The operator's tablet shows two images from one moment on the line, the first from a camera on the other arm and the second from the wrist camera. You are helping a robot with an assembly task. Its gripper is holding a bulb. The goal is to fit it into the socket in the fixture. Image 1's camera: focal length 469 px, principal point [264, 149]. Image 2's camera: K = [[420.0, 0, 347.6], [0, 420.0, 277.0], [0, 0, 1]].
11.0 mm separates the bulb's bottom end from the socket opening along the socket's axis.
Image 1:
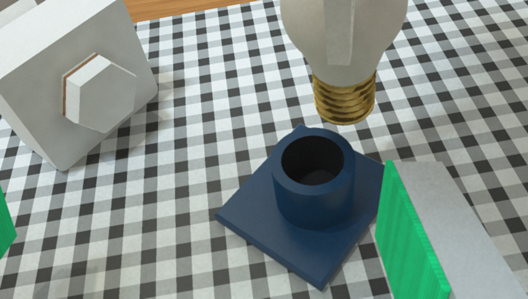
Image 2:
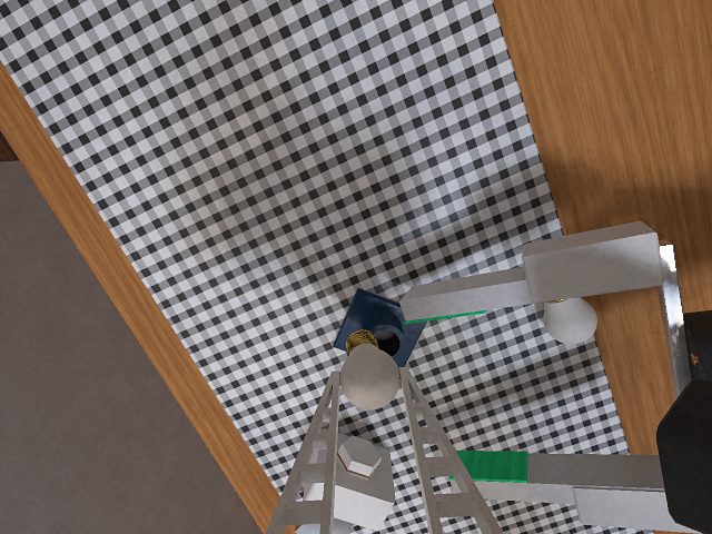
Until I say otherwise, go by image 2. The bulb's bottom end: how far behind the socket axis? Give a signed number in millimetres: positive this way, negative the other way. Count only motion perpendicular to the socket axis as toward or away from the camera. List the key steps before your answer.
Image 2: leading end at [361, 342], socket at [384, 344]
Image 1: leading end at [344, 103], socket at [312, 159]
Let g be the gap along the axis, d the offset away from image 2's camera, and s the offset to the right in image 2
s ≈ -12.5 mm
In image 2 it looks -2.5 mm out along the axis: 0.46 g + 0.88 d + 0.05 s = -2.5
In image 1 it looks 15.4 mm out along the axis: 0.61 g + 0.13 d - 0.78 s = 15.4
Solving: g = 10.9 mm, d = -7.8 mm
=> -7.8
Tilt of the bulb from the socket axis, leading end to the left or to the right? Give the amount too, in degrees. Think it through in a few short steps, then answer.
Leading end at [361, 342]
30 mm back along its center line: [368, 372]
If it were straight, that would be at [362, 371]
The difference has a component of 5.7 px to the right
At about 2.1 px/mm, that's 5.7 / 2.1 = 2.7 mm
Its tail end leans asin(2.7 / 30) = 5° that way, so its leading end points to the left
=> Left, 5°
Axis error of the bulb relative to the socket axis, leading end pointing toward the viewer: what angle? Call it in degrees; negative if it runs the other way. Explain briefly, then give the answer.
If it were straight, the bulb would be seen about 27° from end-on
It's seen about 29° from end-on
Its tail end leans 29 - 27 = 2° away from the viewer, so its leading end points toward the viewer
=> 2
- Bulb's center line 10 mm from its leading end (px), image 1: [343, 79]
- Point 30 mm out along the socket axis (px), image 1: [308, 83]
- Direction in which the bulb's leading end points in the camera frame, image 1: [0.15, 0.55, 0.82]
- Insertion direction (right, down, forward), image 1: [0.11, 0.63, 0.77]
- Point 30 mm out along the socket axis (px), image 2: [388, 372]
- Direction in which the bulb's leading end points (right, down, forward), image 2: [-0.08, -0.32, 0.94]
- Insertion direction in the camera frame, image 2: [0.01, -0.31, 0.95]
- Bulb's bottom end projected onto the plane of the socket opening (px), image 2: [361, 333]
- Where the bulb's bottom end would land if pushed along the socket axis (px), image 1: [343, 129]
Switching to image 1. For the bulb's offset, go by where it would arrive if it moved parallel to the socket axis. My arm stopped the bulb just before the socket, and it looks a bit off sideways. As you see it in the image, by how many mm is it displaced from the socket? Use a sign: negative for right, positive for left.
-9.2 mm
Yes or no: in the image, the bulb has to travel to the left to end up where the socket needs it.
Yes
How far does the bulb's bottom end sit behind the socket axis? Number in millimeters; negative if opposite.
11.5
